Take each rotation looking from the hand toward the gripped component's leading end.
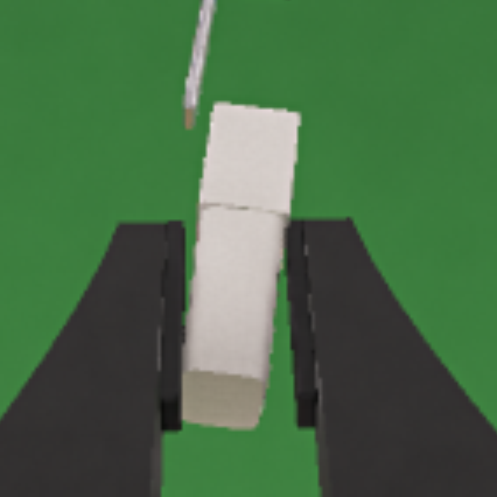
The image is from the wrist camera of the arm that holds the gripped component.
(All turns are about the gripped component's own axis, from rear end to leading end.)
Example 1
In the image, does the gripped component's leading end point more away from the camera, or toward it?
Away
